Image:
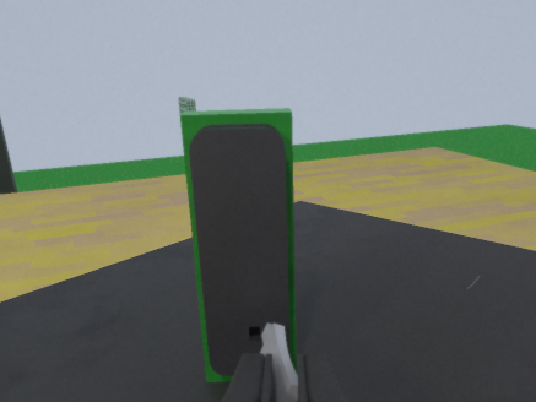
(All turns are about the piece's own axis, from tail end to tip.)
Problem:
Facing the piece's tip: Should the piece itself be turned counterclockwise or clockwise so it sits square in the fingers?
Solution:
clockwise

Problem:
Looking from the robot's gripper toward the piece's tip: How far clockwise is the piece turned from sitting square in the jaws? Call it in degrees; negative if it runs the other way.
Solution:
23

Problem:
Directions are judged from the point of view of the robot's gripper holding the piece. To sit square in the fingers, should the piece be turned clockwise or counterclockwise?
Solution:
counterclockwise

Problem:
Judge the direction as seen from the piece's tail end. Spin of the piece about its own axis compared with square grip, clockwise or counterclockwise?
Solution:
clockwise
